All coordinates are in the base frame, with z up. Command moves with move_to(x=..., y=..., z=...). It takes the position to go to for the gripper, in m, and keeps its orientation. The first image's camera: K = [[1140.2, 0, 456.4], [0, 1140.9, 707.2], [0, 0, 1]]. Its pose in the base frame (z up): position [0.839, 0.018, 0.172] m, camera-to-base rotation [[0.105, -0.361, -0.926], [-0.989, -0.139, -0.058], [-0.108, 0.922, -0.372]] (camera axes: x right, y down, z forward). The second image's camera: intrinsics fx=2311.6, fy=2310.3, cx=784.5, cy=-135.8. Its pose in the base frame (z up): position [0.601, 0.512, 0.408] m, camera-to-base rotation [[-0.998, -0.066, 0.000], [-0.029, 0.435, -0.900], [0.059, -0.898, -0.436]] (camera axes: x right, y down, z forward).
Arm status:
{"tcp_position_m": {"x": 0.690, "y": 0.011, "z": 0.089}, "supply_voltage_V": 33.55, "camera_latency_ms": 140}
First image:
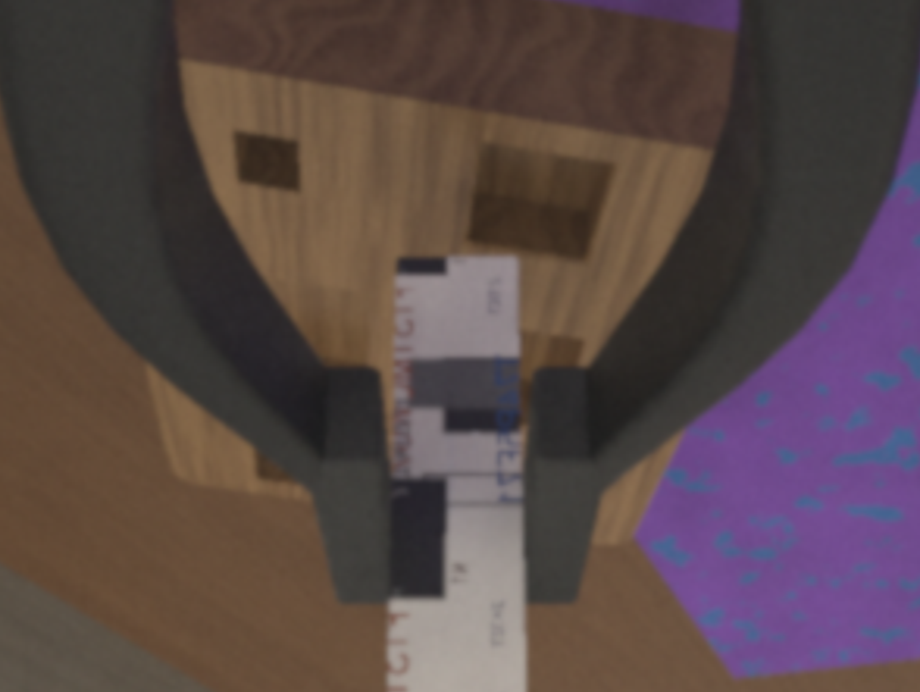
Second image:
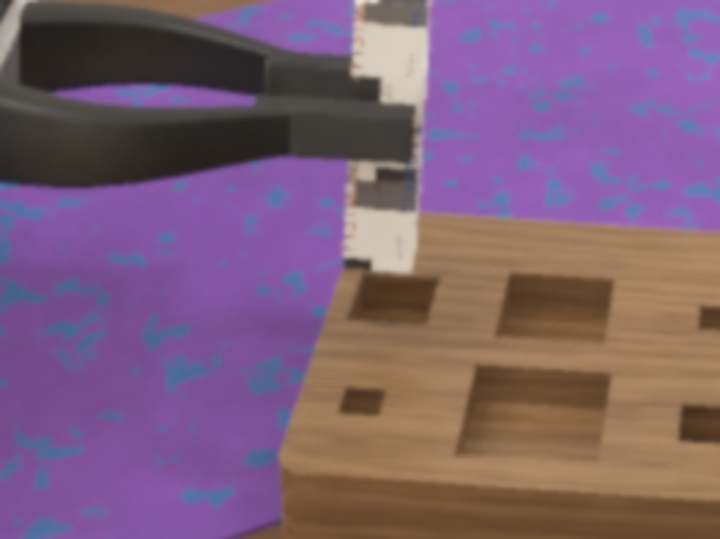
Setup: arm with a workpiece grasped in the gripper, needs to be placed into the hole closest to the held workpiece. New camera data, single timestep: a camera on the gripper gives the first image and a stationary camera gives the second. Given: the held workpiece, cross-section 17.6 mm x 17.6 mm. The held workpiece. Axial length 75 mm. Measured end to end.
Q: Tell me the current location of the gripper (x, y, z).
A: {"x": 0.690, "y": 0.011, "z": 0.089}

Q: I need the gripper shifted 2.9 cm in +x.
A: move_to(x=0.719, y=0.011, z=0.089)

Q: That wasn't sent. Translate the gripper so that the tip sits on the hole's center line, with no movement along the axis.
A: move_to(x=0.689, y=0.000, z=0.089)
